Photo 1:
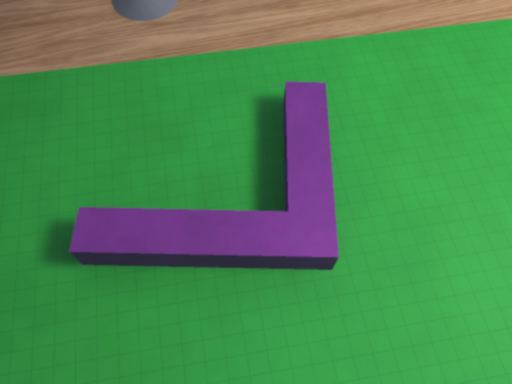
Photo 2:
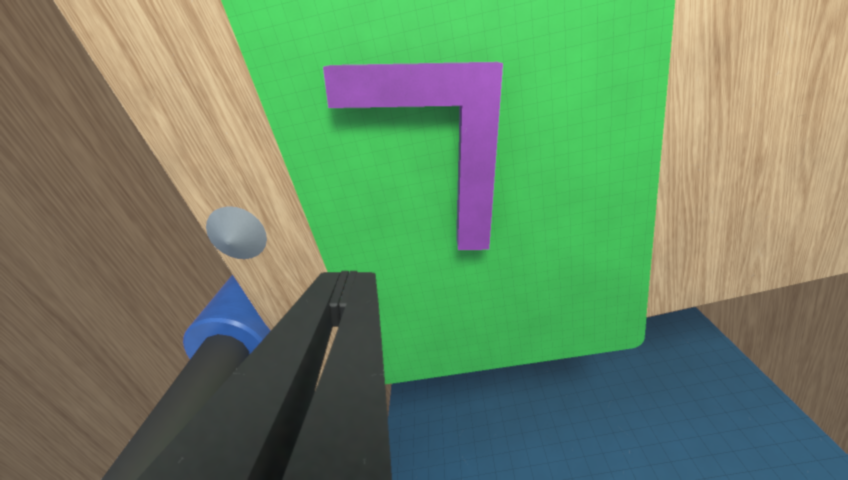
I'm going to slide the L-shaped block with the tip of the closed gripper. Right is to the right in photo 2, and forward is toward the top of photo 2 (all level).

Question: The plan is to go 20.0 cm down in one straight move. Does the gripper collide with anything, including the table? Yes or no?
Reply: No
